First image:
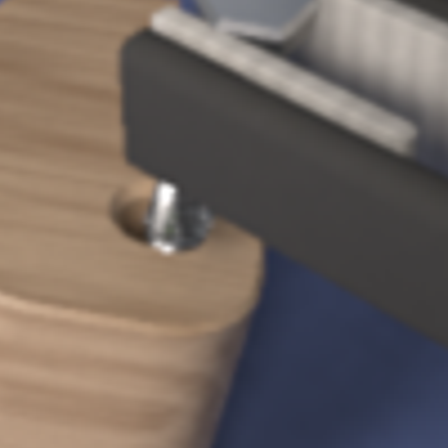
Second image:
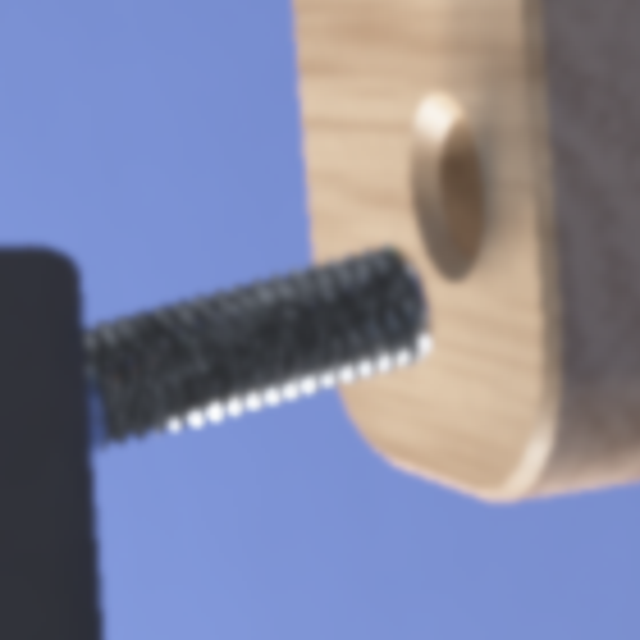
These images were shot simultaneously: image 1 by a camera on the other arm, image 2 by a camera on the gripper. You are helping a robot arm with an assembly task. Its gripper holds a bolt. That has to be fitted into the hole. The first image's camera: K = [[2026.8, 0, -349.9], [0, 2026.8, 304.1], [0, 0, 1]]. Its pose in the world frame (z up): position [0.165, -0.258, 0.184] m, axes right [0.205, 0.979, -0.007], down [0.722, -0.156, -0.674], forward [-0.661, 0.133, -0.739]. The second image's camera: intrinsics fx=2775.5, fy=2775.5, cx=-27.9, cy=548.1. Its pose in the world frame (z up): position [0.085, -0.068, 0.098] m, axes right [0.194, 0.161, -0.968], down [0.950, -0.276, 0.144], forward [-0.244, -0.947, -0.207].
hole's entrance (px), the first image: (156, 213)
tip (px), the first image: (175, 229)
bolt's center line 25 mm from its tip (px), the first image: (235, 46)
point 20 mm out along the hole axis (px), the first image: (196, 53)
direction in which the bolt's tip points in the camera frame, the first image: [0.01, 0.58, 0.82]
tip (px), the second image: (407, 301)
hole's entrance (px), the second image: (446, 189)
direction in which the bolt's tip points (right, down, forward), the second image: [0.94, -0.27, 0.20]
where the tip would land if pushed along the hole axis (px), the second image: (467, 293)
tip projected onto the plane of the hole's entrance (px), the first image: (169, 252)
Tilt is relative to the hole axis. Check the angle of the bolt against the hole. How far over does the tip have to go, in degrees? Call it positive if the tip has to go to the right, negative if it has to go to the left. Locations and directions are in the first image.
+2°
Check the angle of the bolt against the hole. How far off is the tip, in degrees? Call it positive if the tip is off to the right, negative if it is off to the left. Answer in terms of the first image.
-2°
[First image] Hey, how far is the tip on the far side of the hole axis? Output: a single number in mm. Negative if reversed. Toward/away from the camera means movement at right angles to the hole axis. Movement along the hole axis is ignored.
-4.7
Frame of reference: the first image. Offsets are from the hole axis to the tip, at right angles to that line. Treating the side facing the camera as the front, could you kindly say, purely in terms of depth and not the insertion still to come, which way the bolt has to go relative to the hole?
Toward the back
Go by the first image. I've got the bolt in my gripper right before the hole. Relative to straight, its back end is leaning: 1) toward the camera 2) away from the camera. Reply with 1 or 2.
1
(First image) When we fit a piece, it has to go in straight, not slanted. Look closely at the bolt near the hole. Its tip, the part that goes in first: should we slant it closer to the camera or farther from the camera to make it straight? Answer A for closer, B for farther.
A
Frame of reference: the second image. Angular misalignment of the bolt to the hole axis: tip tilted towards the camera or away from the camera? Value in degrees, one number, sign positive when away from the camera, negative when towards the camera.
1
